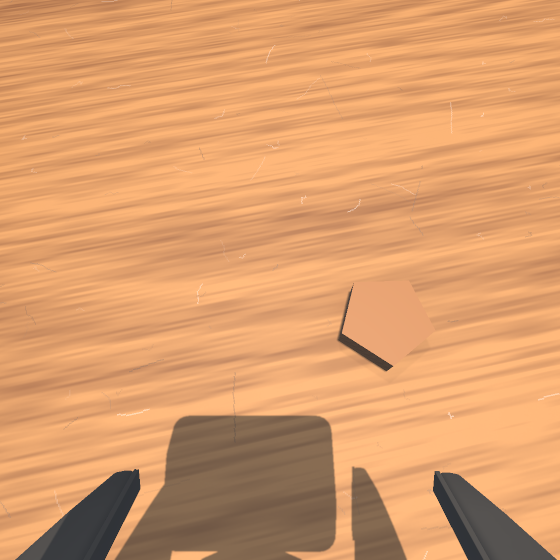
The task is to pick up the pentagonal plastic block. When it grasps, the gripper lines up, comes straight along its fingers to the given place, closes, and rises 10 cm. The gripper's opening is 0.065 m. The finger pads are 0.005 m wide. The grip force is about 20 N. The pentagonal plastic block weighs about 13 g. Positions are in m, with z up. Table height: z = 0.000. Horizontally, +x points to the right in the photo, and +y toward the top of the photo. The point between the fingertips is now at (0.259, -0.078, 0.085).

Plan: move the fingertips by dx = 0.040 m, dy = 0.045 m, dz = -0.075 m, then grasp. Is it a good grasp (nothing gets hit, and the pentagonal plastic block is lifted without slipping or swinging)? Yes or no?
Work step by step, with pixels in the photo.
Open fingertips: (301, 353) and (447, 353)
Their height above the table: 0.009 m
Way in: clear.
The fingers overlap it by 0.005 m from their tips.
They only catch its edge, so the first finger pushes it aside.
Answer: No
